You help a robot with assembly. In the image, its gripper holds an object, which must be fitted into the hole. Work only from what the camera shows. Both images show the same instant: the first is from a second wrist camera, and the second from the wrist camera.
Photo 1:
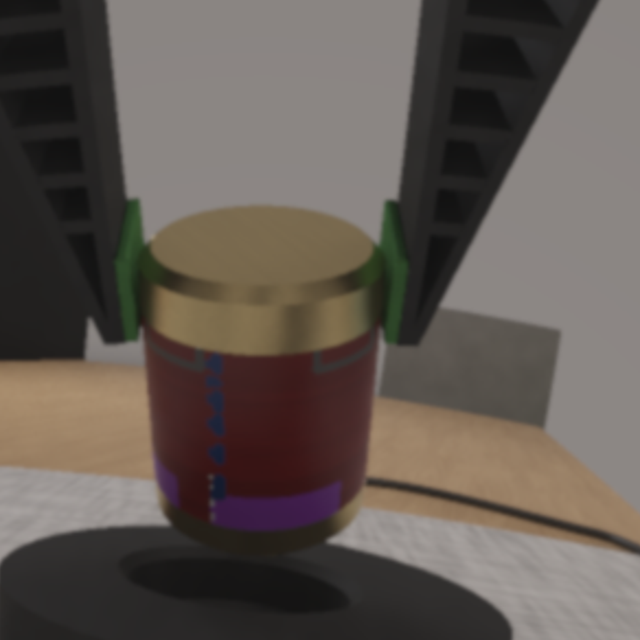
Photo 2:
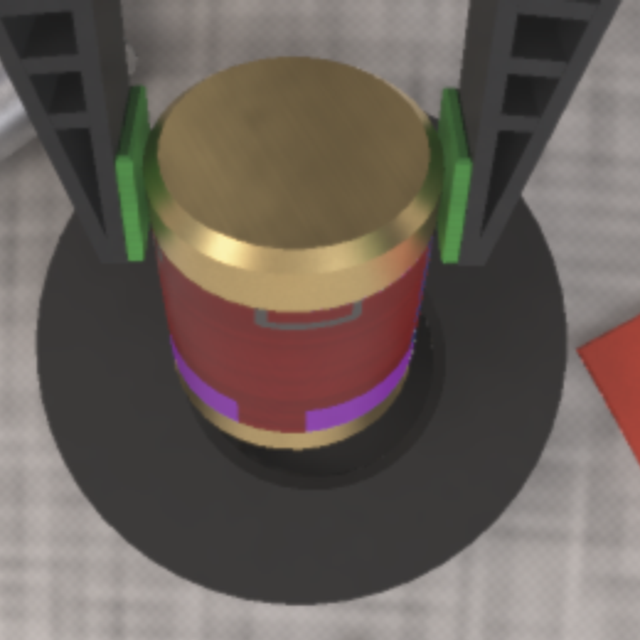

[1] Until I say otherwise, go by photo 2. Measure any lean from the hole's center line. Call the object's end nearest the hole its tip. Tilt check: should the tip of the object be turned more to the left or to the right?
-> right
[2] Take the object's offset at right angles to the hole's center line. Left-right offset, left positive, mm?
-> 1.6 mm
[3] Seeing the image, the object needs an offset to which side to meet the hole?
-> The right
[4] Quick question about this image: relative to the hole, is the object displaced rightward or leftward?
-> It's displaced leftward.
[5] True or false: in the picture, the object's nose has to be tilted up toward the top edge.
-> True
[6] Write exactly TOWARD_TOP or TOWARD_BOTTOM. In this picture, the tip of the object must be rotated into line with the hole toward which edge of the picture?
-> TOWARD_TOP
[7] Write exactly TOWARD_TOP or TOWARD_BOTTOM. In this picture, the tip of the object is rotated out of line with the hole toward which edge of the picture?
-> TOWARD_BOTTOM
